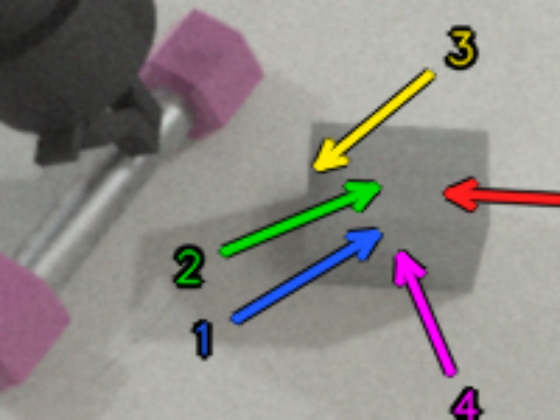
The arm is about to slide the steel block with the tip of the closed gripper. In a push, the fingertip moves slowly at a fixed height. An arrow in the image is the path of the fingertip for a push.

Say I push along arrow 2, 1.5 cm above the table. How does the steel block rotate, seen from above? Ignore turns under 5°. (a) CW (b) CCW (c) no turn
a
